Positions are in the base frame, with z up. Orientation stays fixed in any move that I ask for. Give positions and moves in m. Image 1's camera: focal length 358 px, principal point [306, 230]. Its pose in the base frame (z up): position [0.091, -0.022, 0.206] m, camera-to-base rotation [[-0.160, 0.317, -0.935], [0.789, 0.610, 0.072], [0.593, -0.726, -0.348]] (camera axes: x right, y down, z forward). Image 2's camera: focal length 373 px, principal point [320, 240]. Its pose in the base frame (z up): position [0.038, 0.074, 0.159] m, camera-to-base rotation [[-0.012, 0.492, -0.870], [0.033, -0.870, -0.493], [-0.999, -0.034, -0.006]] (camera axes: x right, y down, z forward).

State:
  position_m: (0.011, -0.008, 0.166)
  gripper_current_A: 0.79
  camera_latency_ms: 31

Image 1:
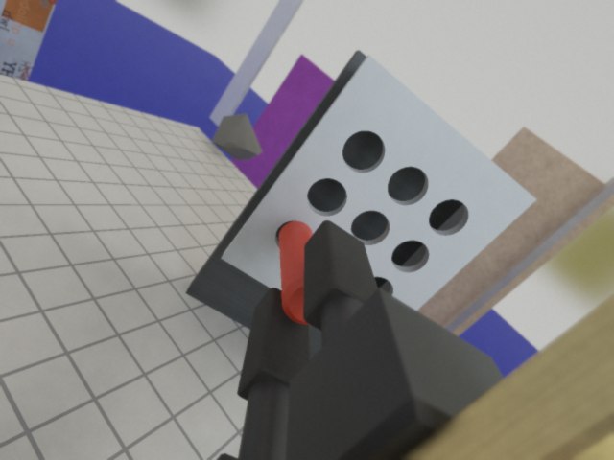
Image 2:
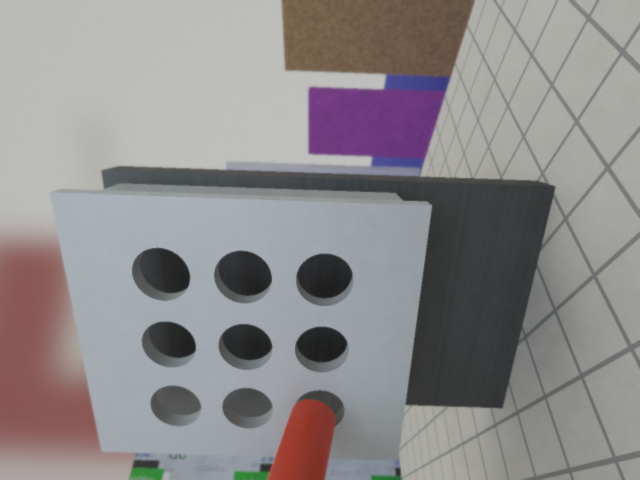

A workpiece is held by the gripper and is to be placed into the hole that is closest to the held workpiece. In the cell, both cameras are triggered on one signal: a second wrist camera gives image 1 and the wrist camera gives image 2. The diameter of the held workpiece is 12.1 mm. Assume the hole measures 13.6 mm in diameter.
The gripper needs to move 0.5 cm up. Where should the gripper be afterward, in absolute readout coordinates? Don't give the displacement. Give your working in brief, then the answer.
Now at (0.011, -0.008, 0.166)
Move by (0.000, 0.000, 0.005)
x: 0.011 + 0.000 = 0.011
y: -0.008 + 0.000 = -0.008
z: 0.166 + 0.005 = 0.171
Answer: (0.011, -0.008, 0.171)

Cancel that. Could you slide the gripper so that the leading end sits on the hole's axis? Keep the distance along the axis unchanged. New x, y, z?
(0.011, -0.008, 0.165)

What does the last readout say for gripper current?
0.79 A
